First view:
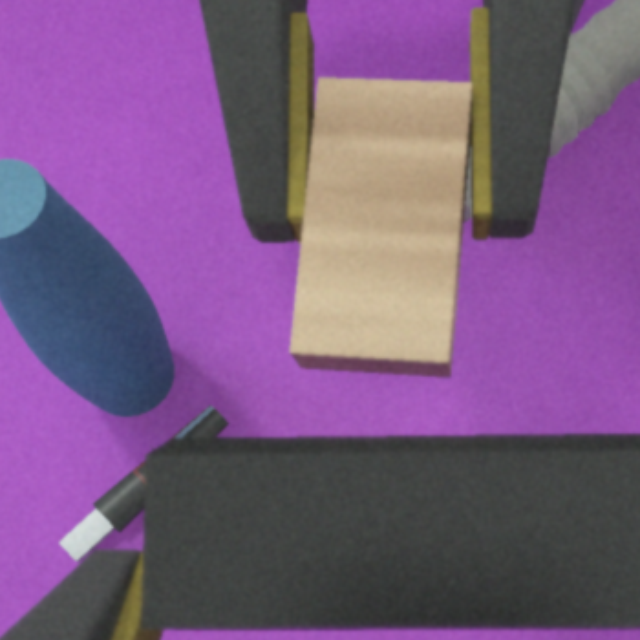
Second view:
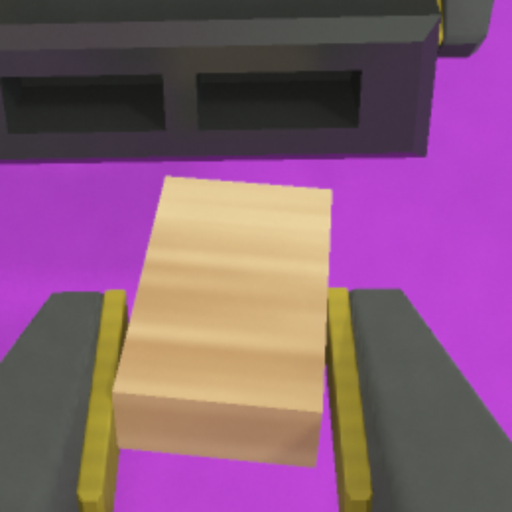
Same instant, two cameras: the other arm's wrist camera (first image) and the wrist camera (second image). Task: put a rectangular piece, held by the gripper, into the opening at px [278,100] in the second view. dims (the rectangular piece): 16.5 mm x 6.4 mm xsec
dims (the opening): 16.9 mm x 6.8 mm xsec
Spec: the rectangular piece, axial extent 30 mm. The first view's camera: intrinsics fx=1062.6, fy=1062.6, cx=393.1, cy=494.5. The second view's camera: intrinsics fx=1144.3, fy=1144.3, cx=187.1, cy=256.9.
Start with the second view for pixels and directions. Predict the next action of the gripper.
Tilt the rectangular piece's back end 5° to the right, pivoting on its tip. Turn it 3° anticlockwise, as seen from its back end. Move the rectangular piece 4 mm to the right and 6 mm toward the viewer. Then push it straight in.

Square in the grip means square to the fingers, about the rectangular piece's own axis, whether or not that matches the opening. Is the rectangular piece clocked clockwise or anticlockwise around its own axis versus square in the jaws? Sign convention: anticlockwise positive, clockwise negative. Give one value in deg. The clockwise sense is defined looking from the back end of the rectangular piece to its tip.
-3
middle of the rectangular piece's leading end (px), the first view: (371, 365)
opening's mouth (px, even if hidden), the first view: (332, 448)
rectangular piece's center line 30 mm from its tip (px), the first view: (396, 99)
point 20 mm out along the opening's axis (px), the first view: (334, 253)
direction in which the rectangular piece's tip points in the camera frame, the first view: [-0.09, 0.99, -0.13]
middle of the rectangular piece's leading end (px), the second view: (246, 209)
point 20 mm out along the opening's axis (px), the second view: (285, 213)
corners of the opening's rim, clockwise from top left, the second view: (195, 73), (362, 70), (358, 127), (198, 130)
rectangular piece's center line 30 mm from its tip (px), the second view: (216, 426)
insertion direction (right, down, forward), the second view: [0.03, -0.61, 0.79]
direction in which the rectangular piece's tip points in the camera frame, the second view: [0.12, -0.61, 0.78]
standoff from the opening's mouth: 10 mm
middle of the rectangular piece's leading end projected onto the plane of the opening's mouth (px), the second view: (245, 154)
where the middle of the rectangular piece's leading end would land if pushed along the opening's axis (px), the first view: (371, 459)
